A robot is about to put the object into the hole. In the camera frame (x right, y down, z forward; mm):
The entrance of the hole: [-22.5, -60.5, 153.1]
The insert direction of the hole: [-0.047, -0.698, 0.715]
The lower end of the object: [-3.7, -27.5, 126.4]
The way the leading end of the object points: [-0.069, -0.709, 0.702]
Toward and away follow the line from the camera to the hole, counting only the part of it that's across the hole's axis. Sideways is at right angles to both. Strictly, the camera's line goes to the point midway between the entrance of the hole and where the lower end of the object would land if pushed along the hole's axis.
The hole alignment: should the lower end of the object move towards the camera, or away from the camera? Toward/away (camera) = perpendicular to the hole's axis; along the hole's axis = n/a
Towards

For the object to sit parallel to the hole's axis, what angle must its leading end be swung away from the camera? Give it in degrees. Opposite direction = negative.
1

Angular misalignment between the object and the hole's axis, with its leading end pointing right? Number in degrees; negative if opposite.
-1

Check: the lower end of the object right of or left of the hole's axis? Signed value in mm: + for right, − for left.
17
